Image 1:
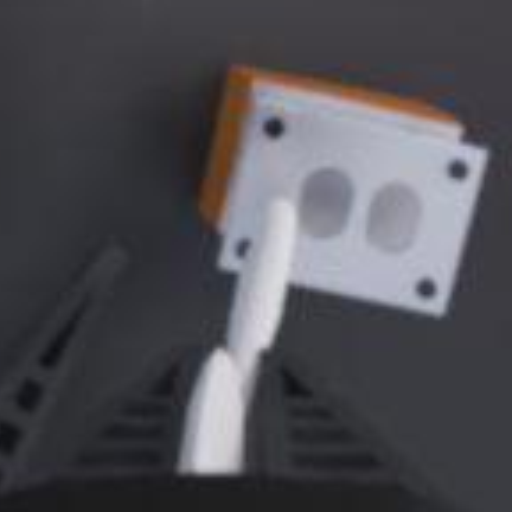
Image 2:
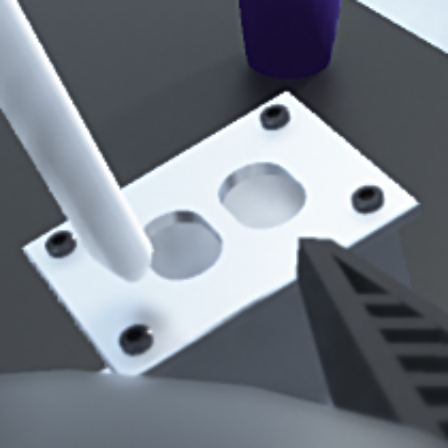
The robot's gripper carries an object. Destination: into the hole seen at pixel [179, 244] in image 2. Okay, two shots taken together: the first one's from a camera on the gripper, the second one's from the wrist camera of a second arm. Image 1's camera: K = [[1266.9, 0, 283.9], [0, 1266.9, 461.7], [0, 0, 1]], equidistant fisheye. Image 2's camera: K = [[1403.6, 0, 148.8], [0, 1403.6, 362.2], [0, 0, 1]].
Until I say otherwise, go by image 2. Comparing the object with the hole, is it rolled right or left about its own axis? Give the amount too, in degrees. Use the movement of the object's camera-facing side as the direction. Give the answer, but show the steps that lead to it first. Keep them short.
Across its leading end, its midline runs from (119, 276) to (139, 258)
Matched to the hole, that would run from (118, 275) to (141, 259)
So it's rolled about 11° right
Final answer: 11 degrees right
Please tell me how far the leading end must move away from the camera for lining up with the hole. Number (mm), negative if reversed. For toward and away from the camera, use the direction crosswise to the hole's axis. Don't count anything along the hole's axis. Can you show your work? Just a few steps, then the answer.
Image 2: leading end at (129, 267), hole at (179, 244)
Image 1: leading end at (278, 222), hole at (325, 203)
Let g be the gap along the axis, d the offset away from image 2's camera, and s the offset to the right in image 2
s ≈ -8.5 mm
In image 2 it looks -0.5 mm out along the axis: 0.75 g + 0.66 d + 0.02 s = -0.5
In image 1 it looks 1.0 mm out along the axis: 0.21 g - 0.73 d + 0.65 s = 1.0
Solving: g = 5.9 mm, d = -7.2 mm
Final answer: 7.2
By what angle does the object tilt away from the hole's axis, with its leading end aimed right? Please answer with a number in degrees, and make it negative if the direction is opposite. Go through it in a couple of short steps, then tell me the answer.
Leading end at (129, 267)
30 mm back along its center line: (48, 127)
If it were straight, that would be at (63, 117)
The difference has a component of 17.1 px left
At about 7.27 px/mm, that's 17.1 / 7.27 = 2.4 mm
Its rear end leans asin(2.4 / 30) = 5° that way, so its leading end points right
Final answer: 5
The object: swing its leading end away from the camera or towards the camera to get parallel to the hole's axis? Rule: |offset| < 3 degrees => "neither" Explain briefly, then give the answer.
If it were straight, the object would be seen about 49° from end-on
It's seen about 48° from end-on
Its rear end leans 49 - 48 = 1° towards the camera, so its leading end points away from the camera
Final answer: neither
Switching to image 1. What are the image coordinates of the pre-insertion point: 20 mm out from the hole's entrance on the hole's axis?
(331, 223)
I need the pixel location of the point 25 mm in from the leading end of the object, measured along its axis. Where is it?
(271, 248)
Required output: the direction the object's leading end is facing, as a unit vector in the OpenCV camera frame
[0.05, -0.39, 0.92]
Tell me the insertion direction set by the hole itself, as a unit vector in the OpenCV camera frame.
[-0.03, -0.40, 0.92]
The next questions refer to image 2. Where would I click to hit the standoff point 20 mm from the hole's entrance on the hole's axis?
(141, 150)
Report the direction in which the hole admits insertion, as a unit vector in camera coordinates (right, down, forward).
[0.30, 0.64, 0.71]
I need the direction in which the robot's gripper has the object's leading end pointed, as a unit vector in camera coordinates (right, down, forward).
[0.36, 0.60, 0.72]
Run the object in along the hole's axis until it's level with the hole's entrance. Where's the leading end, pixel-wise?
(141, 293)
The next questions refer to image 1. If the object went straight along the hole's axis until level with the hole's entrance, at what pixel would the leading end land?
(277, 216)
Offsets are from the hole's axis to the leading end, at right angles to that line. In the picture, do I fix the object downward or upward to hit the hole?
Fix it upward in the picture.
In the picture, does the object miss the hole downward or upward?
It misses downward in the picture.
